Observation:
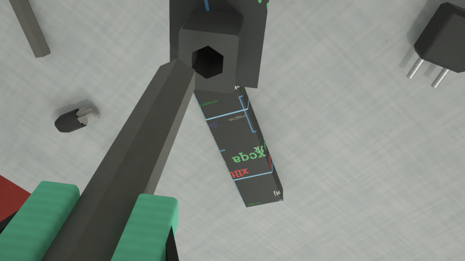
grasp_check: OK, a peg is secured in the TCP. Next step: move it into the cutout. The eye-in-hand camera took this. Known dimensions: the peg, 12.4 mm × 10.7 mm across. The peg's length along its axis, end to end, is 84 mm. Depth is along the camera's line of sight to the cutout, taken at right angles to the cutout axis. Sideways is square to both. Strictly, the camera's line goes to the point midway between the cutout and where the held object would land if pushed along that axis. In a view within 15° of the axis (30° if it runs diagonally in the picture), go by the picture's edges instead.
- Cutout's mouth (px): (207, 62)
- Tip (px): (177, 77)
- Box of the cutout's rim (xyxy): [191, 46, 223, 78]
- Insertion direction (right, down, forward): [0.10, -0.55, 0.83]
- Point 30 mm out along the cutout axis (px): (191, 105)
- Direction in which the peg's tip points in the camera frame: [0.10, -0.55, 0.83]
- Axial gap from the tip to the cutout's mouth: 18 mm
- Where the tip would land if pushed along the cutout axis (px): (189, 53)
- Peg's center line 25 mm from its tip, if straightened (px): (156, 120)
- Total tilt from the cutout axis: 0°
